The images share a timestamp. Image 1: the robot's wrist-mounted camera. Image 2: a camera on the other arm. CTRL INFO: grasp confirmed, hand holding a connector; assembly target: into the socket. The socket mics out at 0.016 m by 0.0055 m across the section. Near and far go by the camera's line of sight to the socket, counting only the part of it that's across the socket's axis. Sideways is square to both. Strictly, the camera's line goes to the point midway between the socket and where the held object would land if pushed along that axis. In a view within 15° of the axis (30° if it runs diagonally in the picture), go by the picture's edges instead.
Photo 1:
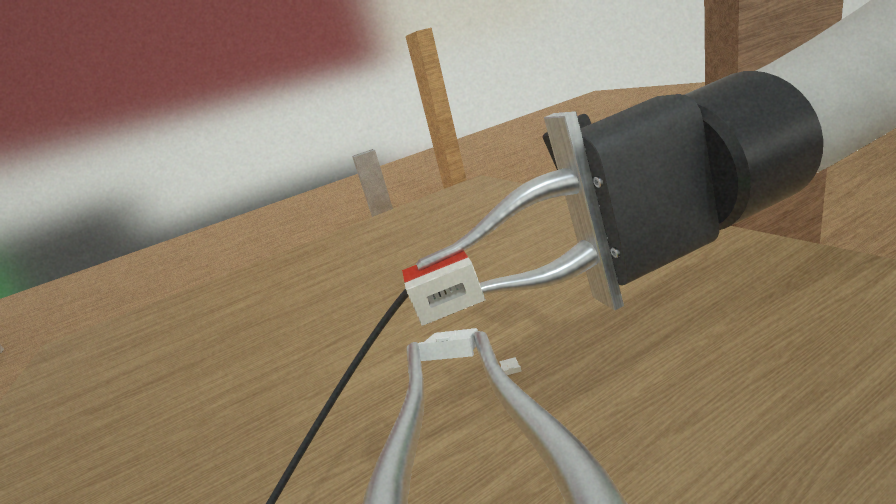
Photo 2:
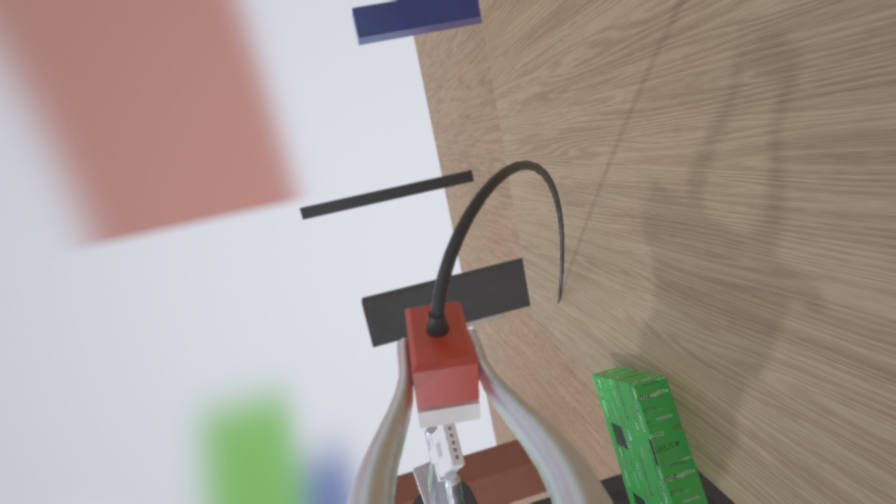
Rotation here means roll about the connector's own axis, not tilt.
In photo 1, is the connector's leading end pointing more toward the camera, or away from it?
Away

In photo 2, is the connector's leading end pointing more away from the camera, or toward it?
Toward

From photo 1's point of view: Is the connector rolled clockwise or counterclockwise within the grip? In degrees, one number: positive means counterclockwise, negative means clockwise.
1
